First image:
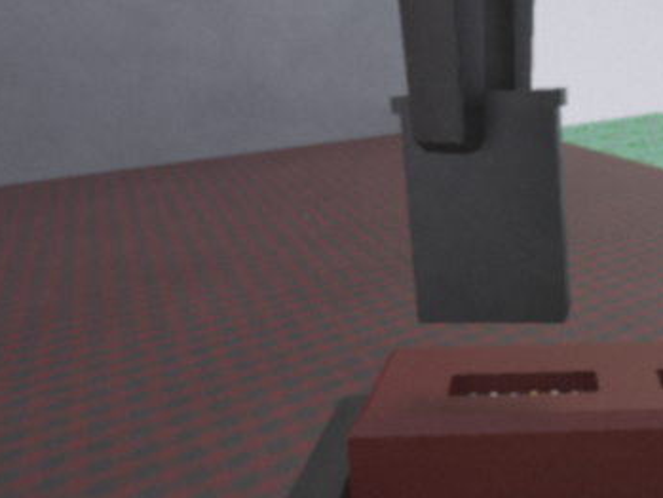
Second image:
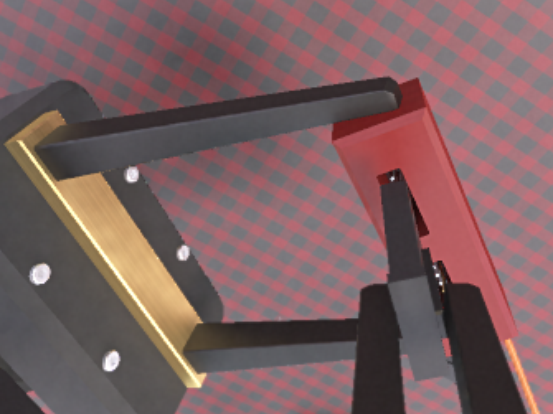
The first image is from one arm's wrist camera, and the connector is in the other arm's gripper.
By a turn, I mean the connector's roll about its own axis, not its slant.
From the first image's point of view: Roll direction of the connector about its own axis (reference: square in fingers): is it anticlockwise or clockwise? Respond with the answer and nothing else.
Anticlockwise
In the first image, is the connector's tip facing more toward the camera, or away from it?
Away
